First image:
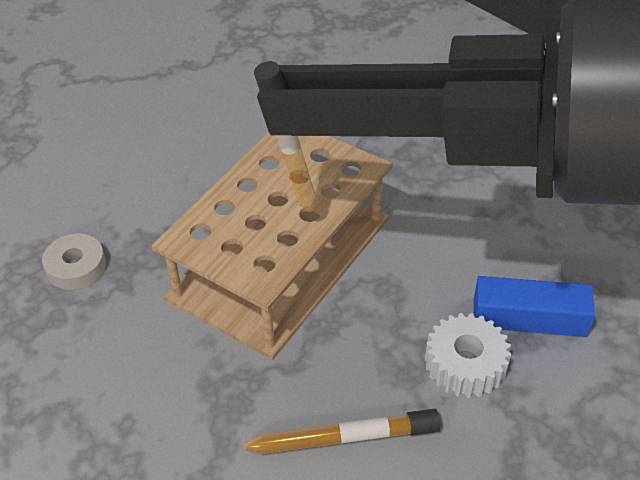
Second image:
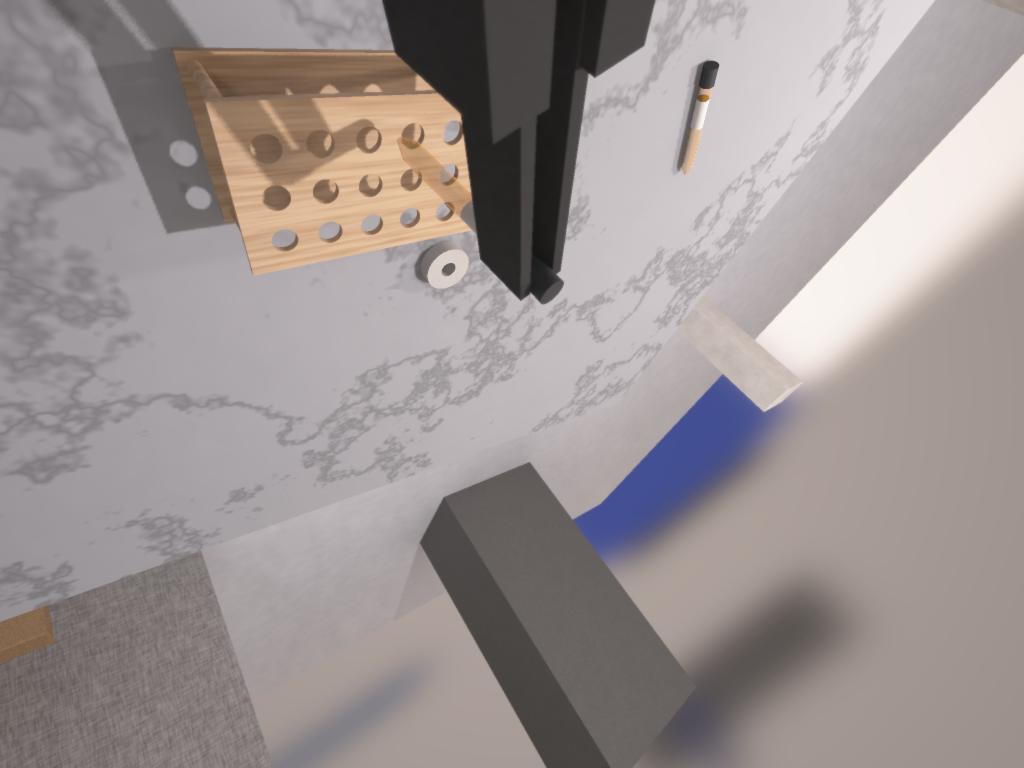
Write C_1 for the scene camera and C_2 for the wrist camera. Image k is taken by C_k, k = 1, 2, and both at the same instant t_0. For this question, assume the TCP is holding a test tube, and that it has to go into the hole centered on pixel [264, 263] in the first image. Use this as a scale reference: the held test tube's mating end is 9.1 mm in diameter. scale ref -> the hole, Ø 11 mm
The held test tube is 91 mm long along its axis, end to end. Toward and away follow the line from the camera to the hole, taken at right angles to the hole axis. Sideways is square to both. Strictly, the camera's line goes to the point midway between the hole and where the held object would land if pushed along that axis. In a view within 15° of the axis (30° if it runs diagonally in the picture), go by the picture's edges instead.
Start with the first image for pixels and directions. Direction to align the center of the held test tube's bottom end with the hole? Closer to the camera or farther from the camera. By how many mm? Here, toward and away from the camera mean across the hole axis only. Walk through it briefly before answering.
The first image: tip at [310, 210], hole at [264, 263]
The second image: tip at [399, 139], hole at [452, 133]
Let g be the gap along the axis, d the offset away from the first image's camera, and s the offset to the right in the first image
s ≈ 23.9 mm
In the first image it looks 24.2 mm out along the axis: 0.65 g + 0.76 d - 0.03 s = 24.2
In the second image it looks 15.9 mm across the axis (down is positive): 0.97 d - 0.24 s = 15.9
Solving: g = 12.3 mm, d = 22.3 mm
So: 22.3 mm closer
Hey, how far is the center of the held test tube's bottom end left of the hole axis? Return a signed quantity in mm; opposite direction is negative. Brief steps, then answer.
Tip at [310, 210], hole at [264, 263]
Gap along the axis ≈ 12.3 mm
Pushed straight in, it lands at [310, 227]
Its miss has a component of 48.4 px right
Scale that way ≈ 2.03 px/mm
Offset = 48.4 / 2.03 = 23.8 mm
So: -23.8
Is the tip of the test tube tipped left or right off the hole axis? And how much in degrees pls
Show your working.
Tip at [310, 210]
50 mm back along its center line: [288, 139]
If it were straight, that would be at [308, 133]
The difference has a component of 20.1 px left
At about 2.23 px/mm, that's 20.1 / 2.23 = 9.0 mm
Its tail end leans asin(9.0 / 50) = 10° that way, so its tip points right
So: 10° right
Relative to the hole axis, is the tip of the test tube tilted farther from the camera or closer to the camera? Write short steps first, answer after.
If it were straight, the test tube would be seen about 44° from end-on
It's seen about 42° from end-on
Its tail end leans 44 - 42 = 2° closer to the camera, so its tip points farther from the camera
So: Farther
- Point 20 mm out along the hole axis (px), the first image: [262, 236]
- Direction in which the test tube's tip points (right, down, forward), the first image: [0.19, 0.61, 0.77]
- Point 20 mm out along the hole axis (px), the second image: [476, 155]
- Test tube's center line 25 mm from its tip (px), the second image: [437, 177]
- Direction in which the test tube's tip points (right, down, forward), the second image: [-0.65, -0.72, 0.25]
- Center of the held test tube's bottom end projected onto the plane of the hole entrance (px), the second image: [385, 125]
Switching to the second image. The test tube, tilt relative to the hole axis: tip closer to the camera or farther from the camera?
Closer
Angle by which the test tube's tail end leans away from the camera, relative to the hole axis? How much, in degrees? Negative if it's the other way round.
11
